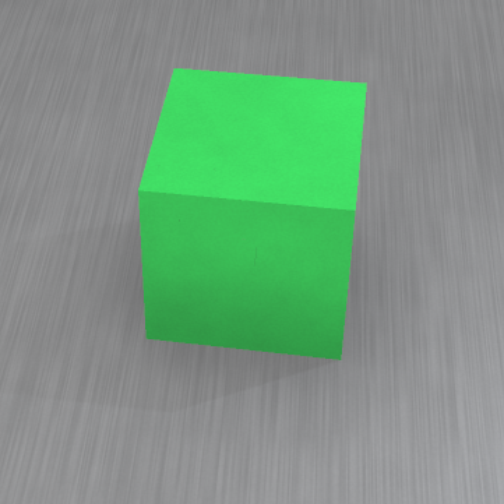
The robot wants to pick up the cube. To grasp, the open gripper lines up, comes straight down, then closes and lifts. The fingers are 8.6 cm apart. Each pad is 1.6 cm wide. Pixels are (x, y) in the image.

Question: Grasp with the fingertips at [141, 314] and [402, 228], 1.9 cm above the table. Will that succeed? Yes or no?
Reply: Yes
